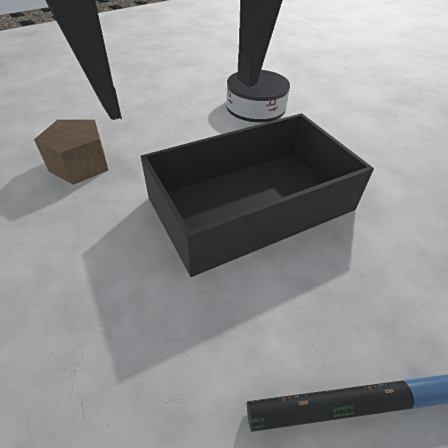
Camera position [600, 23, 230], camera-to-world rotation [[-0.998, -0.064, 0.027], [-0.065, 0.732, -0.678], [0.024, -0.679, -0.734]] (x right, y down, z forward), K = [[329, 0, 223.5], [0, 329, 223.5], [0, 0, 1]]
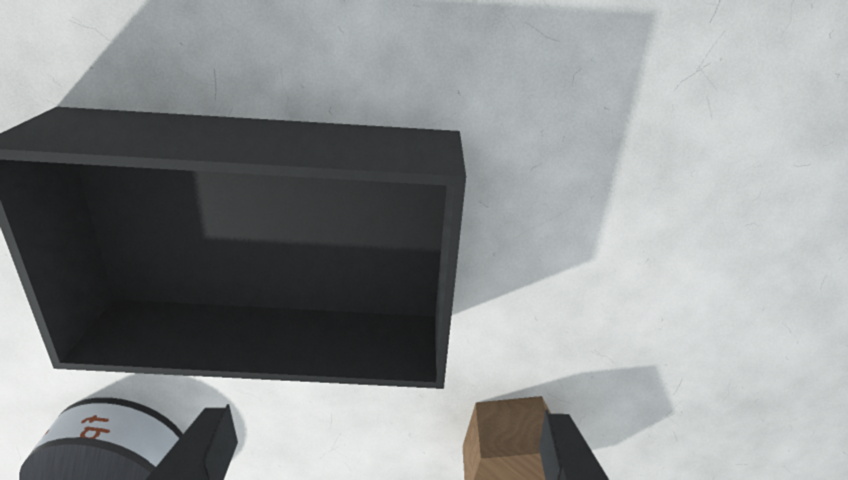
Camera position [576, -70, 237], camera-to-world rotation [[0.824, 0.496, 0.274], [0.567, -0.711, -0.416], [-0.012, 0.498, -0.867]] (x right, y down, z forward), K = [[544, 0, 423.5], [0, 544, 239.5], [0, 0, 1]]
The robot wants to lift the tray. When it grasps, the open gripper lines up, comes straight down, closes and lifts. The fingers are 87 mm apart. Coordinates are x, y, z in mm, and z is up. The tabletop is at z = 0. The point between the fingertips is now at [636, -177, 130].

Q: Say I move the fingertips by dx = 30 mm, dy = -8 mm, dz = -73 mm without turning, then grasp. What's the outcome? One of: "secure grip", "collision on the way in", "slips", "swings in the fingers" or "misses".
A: misses

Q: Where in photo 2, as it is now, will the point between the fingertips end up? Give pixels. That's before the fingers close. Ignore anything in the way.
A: [451, 328]
